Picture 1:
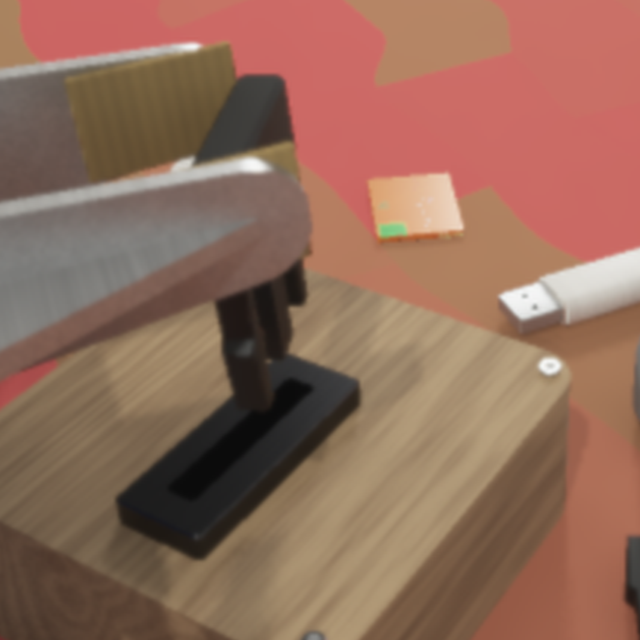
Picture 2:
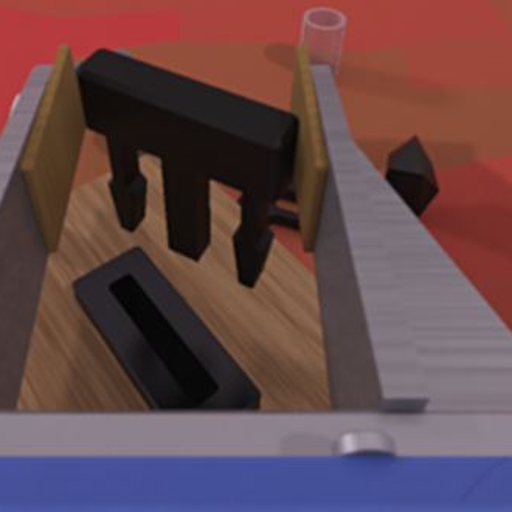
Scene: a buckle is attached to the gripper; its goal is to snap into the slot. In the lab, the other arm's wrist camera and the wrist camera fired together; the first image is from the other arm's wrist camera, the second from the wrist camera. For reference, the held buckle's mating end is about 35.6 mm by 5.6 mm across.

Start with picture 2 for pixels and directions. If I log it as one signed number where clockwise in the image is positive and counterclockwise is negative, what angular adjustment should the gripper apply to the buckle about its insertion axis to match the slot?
24°
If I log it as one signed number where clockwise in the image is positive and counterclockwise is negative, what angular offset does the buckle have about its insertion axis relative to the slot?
-24°
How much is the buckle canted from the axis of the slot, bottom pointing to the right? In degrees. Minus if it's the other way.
1
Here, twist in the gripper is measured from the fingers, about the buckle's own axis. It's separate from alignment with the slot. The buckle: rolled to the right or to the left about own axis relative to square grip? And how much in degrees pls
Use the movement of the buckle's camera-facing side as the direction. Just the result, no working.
left, 28°
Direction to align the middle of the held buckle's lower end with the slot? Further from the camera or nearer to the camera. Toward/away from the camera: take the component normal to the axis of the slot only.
nearer
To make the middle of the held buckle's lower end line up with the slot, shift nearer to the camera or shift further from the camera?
nearer
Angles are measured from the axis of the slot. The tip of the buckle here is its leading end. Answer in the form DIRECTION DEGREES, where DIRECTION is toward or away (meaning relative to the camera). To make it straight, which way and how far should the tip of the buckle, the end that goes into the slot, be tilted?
toward 4
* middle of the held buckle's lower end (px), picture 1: x=274, y=349
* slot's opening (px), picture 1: x=243, y=435
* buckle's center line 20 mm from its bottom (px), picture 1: x=256, y=253
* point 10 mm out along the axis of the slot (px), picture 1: x=238, y=393
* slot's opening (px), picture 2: x=159, y=333
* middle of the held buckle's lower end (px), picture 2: x=189, y=247
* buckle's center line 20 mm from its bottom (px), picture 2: x=186, y=184
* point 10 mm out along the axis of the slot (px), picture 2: x=157, y=307
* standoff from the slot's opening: 23 mm
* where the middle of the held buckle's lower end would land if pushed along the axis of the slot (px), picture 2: x=191, y=311
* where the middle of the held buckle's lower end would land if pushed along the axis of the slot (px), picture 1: x=284, y=451
